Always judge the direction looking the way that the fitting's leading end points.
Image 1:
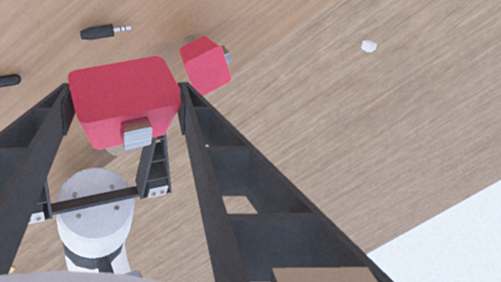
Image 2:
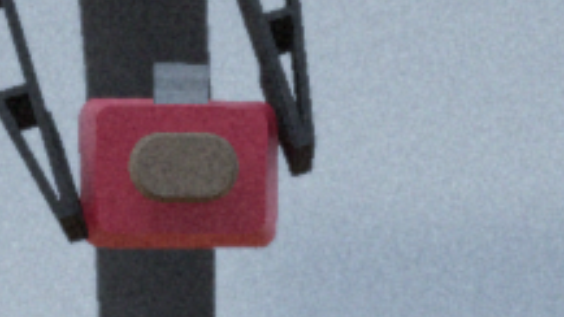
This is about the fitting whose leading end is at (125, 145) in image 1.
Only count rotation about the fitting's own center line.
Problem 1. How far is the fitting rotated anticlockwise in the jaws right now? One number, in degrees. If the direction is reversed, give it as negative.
16.8
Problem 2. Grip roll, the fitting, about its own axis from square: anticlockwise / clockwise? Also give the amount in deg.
anticlockwise, 16.8°
